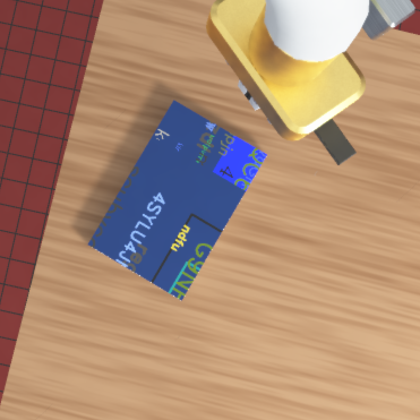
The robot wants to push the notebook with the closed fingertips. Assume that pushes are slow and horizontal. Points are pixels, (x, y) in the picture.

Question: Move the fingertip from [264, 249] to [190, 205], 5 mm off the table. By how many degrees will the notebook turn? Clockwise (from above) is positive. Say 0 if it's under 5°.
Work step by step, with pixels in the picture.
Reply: In the picture, it goes mostly left.
The center of mass is at [177, 199].
The push's line passes through the center of mass.
Pushing left, through the center of mass, slides it with almost no turn.
Answer: 0
